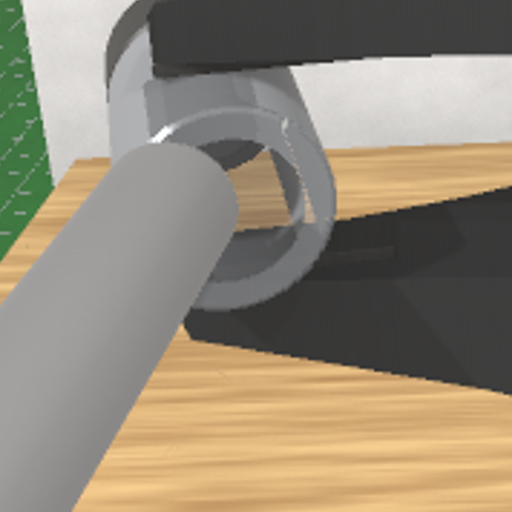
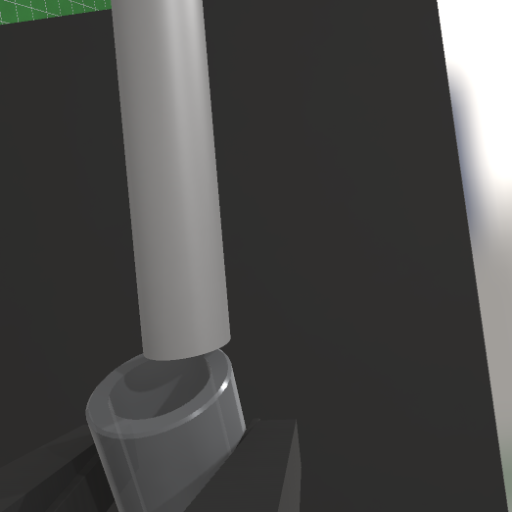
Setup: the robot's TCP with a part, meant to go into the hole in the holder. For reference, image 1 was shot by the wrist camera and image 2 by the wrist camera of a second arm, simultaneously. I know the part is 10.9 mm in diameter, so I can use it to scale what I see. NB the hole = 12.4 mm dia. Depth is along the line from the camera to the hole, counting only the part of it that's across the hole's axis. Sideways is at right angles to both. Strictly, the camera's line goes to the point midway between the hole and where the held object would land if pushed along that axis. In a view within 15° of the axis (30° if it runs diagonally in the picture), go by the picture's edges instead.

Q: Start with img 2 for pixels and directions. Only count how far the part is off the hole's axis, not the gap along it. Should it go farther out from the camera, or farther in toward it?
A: Farther in toward the camera, 3 mm.
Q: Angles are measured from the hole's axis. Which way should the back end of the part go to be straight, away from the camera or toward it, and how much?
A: Toward the camera, 17 degrees.
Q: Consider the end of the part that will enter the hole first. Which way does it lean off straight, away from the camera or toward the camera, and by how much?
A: Toward the camera, 17°
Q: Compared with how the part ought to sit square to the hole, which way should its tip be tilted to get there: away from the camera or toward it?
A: Away from the camera
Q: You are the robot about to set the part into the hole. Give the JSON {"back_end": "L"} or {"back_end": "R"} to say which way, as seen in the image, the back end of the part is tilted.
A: {"back_end": "R"}
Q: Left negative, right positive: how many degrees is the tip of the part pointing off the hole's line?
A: -9°
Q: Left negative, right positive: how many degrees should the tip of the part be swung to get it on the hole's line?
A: 9°
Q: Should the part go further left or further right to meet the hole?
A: left
